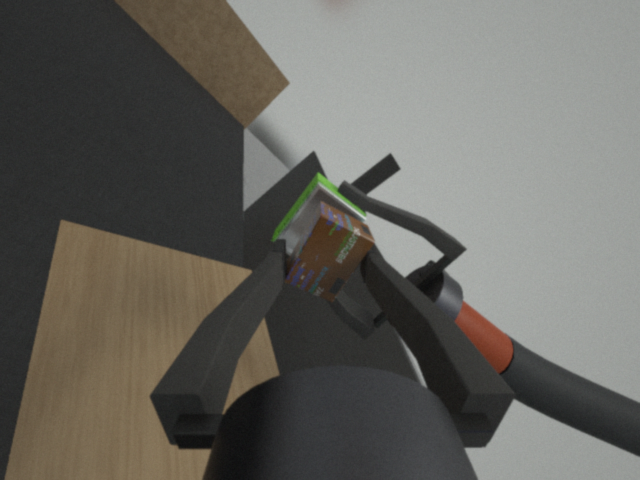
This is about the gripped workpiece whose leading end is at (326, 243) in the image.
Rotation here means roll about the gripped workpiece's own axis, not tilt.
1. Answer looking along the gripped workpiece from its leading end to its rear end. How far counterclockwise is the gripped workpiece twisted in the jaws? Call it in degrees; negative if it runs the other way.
27
